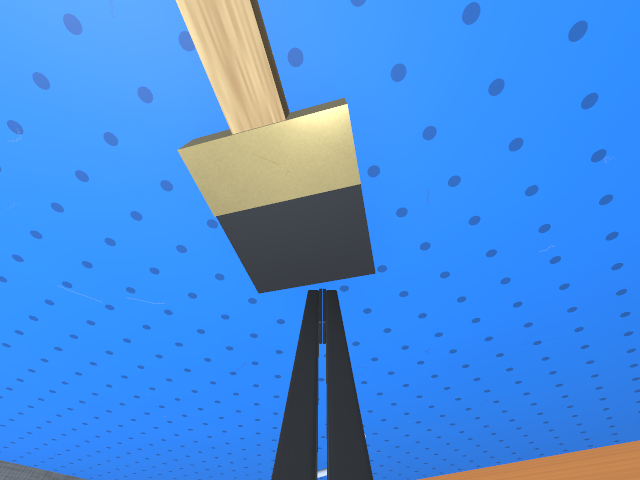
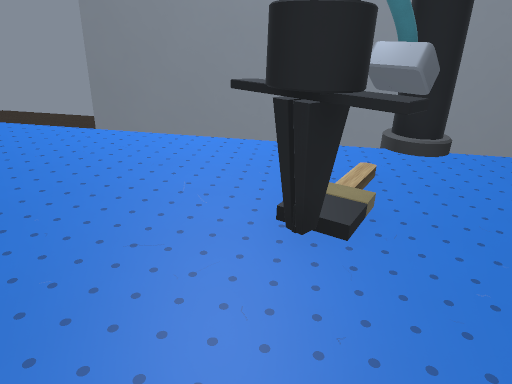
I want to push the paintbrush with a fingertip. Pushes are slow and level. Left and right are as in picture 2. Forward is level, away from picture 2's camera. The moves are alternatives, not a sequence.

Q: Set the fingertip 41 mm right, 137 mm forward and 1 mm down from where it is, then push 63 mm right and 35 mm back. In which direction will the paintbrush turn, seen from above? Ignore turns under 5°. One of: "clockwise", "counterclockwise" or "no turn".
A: clockwise

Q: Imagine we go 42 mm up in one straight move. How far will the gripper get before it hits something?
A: All the way

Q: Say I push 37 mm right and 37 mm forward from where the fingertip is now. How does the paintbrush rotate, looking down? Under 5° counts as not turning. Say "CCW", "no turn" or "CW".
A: CCW

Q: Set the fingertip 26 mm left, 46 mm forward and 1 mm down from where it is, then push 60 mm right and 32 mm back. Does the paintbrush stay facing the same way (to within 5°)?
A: No

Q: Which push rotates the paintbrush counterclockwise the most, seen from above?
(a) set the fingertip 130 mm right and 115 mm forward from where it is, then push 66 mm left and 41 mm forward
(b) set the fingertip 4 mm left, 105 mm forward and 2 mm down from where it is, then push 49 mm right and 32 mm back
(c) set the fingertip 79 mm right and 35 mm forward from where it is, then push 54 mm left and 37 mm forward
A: (a)

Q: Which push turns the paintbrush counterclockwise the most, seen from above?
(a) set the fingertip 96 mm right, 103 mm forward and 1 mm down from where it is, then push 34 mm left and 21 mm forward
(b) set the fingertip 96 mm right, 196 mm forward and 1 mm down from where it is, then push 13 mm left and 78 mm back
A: (a)

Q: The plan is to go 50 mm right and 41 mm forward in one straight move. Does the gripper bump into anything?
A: Yes

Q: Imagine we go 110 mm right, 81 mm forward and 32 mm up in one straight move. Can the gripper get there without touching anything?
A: No.
